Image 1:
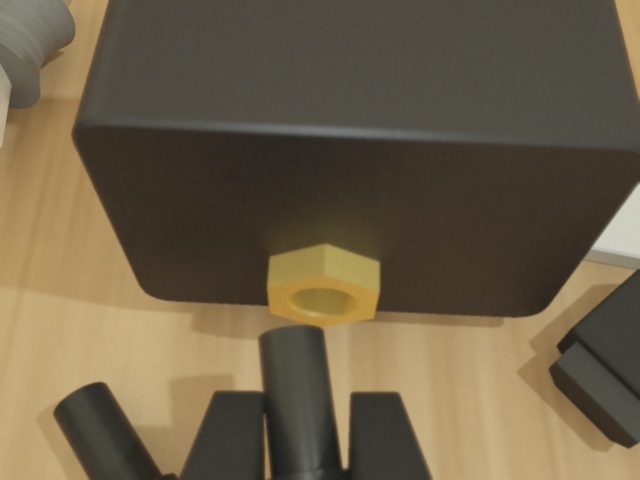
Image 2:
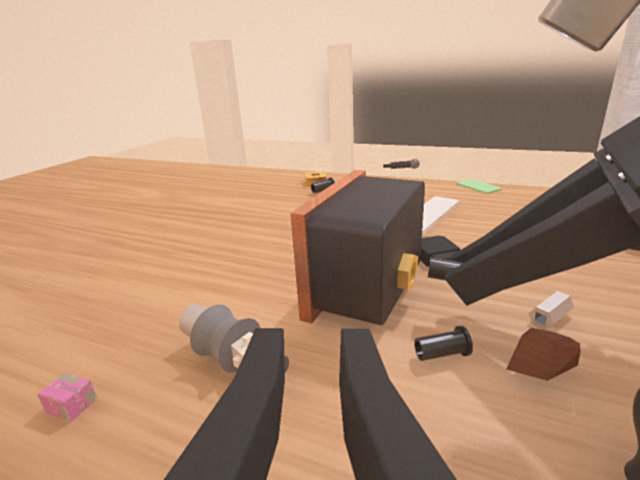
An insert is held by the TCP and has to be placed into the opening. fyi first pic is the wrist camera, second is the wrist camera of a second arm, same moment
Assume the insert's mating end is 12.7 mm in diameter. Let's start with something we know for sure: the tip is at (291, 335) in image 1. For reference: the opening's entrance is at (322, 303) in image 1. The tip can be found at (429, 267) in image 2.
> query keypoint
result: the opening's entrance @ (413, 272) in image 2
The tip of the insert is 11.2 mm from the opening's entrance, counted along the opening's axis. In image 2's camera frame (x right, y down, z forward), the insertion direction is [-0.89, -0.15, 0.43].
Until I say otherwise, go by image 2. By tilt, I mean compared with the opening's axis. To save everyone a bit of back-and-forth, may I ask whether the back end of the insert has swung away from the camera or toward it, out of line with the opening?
Away
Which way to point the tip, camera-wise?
Away from the camera.
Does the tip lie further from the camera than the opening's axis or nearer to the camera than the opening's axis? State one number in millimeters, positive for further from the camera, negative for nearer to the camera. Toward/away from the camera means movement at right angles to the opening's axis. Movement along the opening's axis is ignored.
-9
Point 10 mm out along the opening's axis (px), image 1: (320, 348)
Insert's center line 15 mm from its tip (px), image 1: (300, 415)
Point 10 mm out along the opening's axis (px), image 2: (428, 275)
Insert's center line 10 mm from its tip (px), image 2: (445, 270)
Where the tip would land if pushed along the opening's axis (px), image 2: (411, 264)
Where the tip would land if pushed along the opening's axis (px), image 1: (294, 282)
